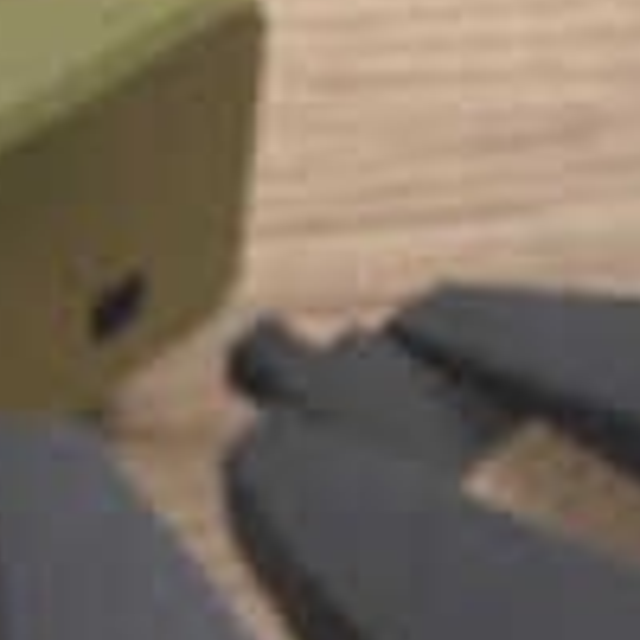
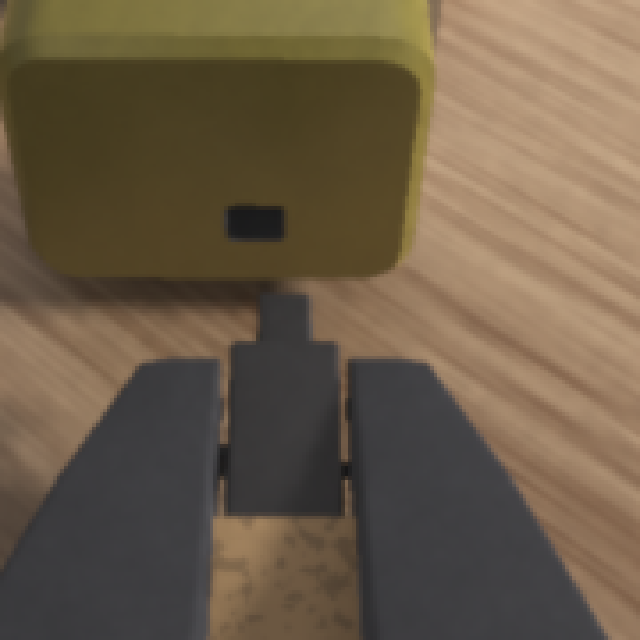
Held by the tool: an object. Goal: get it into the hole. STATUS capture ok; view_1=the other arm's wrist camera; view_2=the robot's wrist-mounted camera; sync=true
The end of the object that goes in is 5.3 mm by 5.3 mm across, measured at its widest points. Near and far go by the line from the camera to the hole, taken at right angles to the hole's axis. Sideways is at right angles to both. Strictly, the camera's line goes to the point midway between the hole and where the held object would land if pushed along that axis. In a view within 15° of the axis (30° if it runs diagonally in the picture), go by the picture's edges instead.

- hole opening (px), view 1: [118, 309]
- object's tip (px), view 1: [246, 349]
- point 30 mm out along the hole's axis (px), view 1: [391, 515]
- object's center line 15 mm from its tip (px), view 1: [388, 444]
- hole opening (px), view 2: [255, 224]
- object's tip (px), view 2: [284, 308]
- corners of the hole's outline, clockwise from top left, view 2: [226, 206], [283, 207], [283, 240], [227, 240]
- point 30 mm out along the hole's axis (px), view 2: [249, 500]
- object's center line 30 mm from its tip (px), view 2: [284, 619]
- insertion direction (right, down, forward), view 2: [0.00, -0.69, 0.72]
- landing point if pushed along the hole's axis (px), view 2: [284, 213]
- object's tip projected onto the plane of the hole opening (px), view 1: [145, 275]
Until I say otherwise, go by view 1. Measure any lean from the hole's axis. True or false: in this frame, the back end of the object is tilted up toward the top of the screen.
True
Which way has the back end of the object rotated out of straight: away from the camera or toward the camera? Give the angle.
Toward the camera, 3°
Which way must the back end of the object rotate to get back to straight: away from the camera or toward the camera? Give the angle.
Away from the camera, 3°
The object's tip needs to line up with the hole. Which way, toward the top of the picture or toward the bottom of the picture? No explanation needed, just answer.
down
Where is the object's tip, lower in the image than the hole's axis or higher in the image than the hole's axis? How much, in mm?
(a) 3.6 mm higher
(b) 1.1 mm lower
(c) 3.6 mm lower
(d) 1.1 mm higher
a
